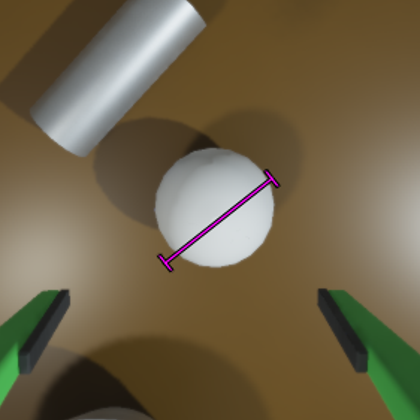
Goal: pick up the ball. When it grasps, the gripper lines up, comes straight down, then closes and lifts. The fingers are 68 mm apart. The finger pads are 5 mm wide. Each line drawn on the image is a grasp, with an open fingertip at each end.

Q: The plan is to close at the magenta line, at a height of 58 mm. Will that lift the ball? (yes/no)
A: no
